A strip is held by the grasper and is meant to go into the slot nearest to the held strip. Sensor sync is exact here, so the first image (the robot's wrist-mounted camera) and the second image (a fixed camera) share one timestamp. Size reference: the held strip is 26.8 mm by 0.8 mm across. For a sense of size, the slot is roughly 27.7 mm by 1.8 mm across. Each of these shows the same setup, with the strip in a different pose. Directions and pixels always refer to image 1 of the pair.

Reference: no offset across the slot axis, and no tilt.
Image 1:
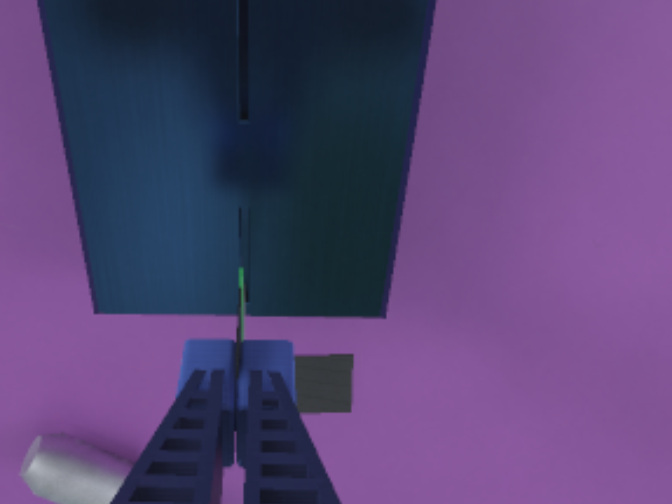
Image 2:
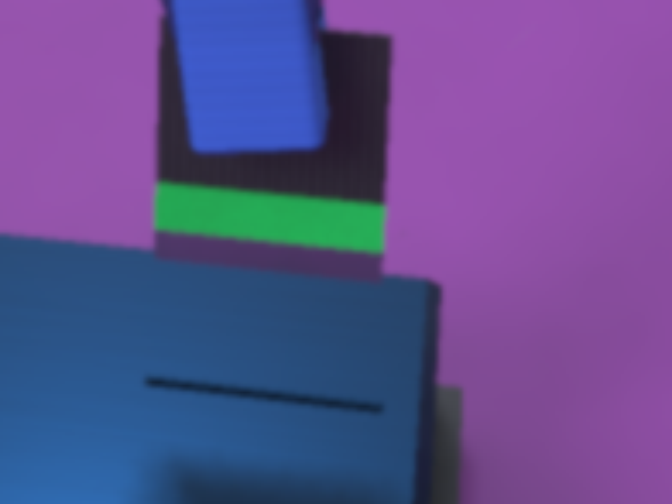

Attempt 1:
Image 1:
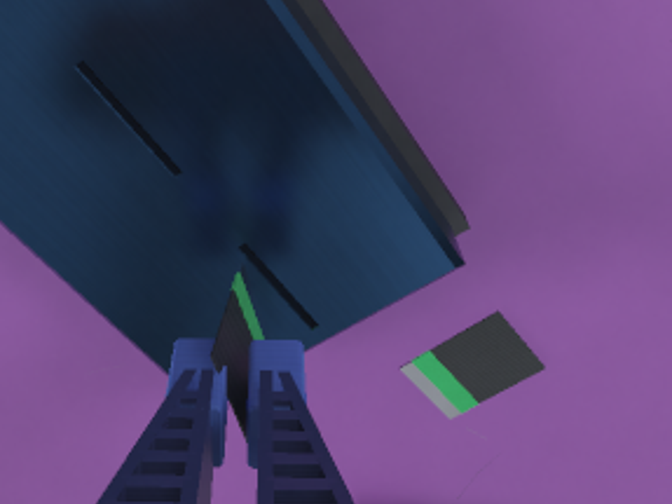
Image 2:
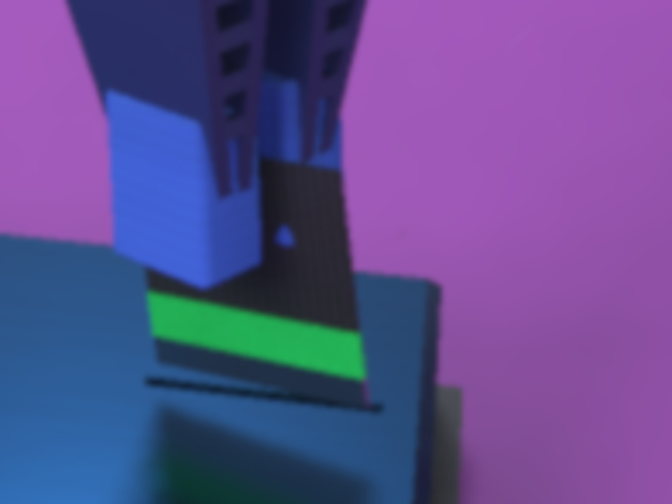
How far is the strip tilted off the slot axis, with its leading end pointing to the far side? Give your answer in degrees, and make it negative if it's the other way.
2.7

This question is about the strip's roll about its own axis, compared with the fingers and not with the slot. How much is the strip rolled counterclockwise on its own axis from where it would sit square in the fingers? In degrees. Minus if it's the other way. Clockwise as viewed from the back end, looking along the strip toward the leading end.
17.8

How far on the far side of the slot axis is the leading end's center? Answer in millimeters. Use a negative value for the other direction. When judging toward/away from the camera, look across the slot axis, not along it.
3

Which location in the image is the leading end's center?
(260, 314)

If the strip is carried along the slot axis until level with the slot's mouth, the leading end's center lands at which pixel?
(259, 301)

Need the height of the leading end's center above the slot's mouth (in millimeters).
5
